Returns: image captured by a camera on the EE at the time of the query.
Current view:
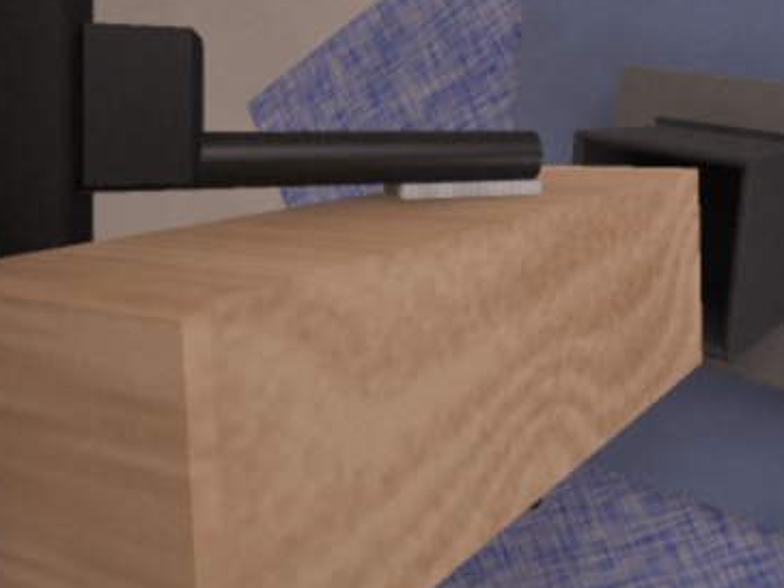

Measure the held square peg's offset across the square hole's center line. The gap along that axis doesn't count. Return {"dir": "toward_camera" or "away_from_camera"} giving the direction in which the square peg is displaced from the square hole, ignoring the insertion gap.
{"dir": "away_from_camera"}

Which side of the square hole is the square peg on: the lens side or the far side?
the far side

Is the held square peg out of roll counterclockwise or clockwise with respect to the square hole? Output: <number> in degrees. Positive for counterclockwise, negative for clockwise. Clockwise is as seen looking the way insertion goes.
7

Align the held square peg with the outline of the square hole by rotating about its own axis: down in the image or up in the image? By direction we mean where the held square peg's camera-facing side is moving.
down

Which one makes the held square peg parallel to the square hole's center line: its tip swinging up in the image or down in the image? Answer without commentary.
down

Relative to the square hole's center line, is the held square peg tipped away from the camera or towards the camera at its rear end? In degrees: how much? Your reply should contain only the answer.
1 deg towards

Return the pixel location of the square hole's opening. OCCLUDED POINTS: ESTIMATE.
(648, 241)

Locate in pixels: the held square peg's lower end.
(616, 258)

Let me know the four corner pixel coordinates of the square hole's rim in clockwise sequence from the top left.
(582, 142), (741, 168), (720, 348), (565, 308)

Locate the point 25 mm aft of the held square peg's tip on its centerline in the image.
(537, 291)

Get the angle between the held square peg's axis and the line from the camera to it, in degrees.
30

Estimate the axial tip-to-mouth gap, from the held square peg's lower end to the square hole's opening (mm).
11

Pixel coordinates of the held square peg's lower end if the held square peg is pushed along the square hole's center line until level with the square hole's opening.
(646, 248)
